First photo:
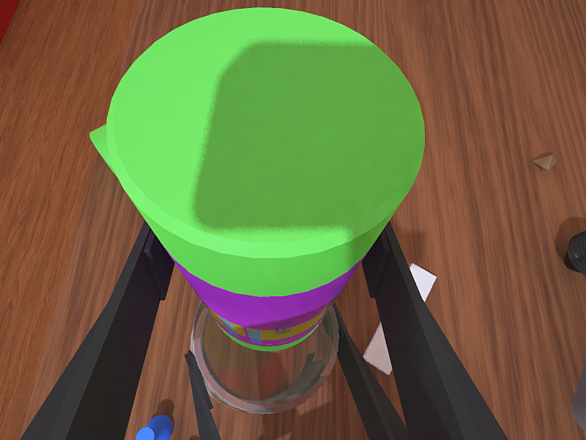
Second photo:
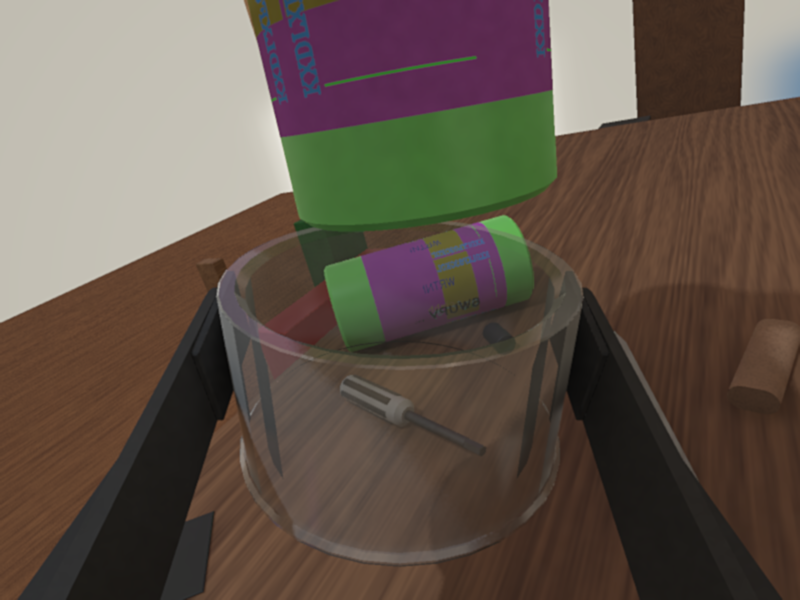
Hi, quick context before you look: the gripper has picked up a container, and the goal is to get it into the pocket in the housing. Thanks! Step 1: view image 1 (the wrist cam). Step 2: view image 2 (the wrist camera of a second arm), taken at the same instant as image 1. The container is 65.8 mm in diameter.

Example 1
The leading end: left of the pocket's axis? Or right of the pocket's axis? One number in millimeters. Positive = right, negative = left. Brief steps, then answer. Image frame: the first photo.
Leading end at [269, 288], pocket at [269, 329]
Gap along the axis ≈ 12.0 mm
Pushed straight in, it lands at [265, 294]
Its miss has a component of 4.7 px left
Scale that way ≈ 1.74 px/mm
Offset = 4.7 / 1.74 = 2.7 mm
=> -2.7
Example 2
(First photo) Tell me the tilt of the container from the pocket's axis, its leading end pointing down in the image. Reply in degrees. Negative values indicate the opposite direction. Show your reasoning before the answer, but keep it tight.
Leading end at [269, 288]
50 mm back along its center line: [269, 256]
If it were straight, that would be at [291, 258]
The difference has a component of 0.6 px up in the image
At about 2.21 px/mm, that's 0.6 / 2.21 = 0.3 mm
Its tail end leans asin(0.3 / 50) = 0° that way
=> 0
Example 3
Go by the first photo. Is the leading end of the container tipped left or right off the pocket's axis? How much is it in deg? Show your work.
Leading end at [269, 288]
50 mm back along its center line: [269, 256]
If it were straight, that would be at [291, 258]
The difference has a component of 21.1 px left
At about 2.29 px/mm, that's 21.1 / 2.29 = 9.2 mm
Its tail end leans asin(9.2 / 50) = 11° that way, so its leading end points right
=> Right, 11°
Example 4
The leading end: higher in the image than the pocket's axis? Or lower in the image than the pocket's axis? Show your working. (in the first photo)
Leading end at [269, 288], pocket at [269, 329]
Gap along the axis ≈ 12.0 mm
Pushed straight in, it lands at [265, 294]
Its miss has a component of 35.6 px up in the image
Scale that way ≈ 1.78 px/mm
Offset = 35.6 / 1.78 = 20.0 mm
=> Higher
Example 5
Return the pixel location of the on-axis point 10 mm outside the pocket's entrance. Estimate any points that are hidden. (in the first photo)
[272, 326]
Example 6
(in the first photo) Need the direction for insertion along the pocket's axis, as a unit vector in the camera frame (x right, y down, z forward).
[-0.24, 0.42, 0.87]
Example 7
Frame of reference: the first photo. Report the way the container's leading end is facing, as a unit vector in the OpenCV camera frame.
[-0.06, 0.44, 0.90]
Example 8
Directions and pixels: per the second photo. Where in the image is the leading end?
[425, 198]
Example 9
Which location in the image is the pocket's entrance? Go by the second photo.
[399, 269]
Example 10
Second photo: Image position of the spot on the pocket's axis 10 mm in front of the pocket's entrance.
[399, 228]
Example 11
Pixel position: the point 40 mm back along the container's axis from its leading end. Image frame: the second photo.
[401, 27]
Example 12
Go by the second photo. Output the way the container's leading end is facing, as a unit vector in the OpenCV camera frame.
[0.16, 0.92, 0.36]
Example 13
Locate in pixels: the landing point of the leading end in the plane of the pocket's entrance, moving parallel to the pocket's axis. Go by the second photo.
[424, 242]
